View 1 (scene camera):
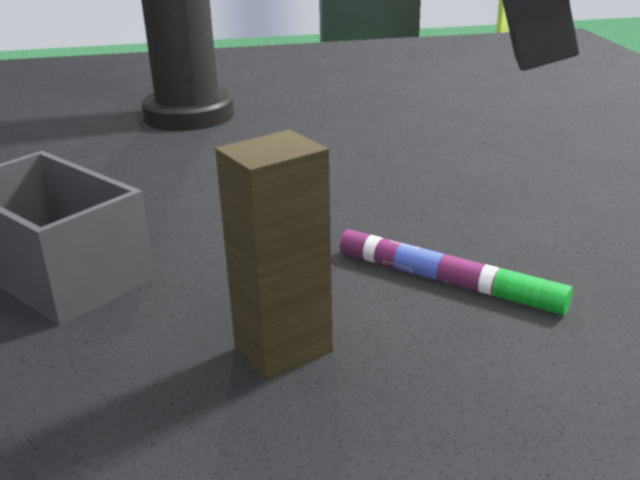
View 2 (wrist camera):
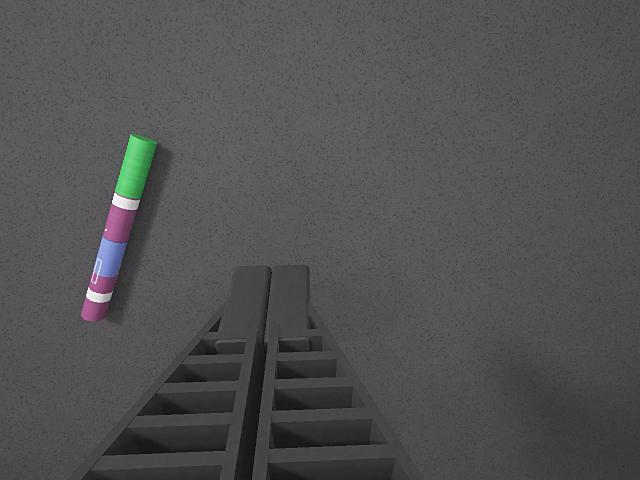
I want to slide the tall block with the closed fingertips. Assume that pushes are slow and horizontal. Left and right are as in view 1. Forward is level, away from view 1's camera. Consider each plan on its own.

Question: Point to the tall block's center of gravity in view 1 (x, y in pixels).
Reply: (278, 256)

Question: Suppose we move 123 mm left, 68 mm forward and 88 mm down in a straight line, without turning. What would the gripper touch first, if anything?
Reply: The tall block

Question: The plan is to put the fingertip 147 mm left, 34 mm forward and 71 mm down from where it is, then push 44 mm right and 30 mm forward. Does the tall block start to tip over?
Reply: Yes.

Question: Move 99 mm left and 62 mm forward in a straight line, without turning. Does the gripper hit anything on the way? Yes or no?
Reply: No
